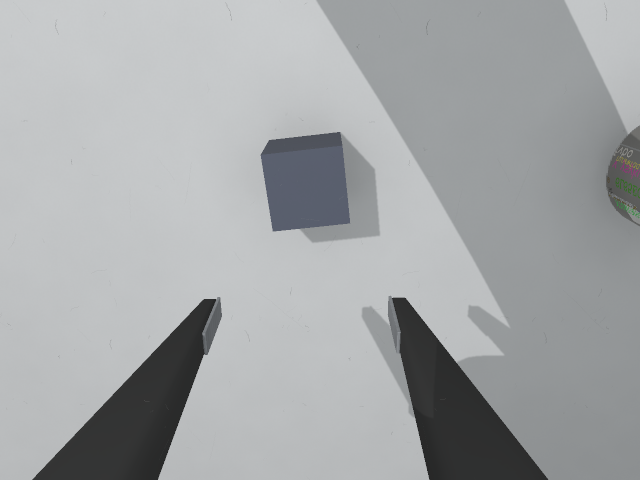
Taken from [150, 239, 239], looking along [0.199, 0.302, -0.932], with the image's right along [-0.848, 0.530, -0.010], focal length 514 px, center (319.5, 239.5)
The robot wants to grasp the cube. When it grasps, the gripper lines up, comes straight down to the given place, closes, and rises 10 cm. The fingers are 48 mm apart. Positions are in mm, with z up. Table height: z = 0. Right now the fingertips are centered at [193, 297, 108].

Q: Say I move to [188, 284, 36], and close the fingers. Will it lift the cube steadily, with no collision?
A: No
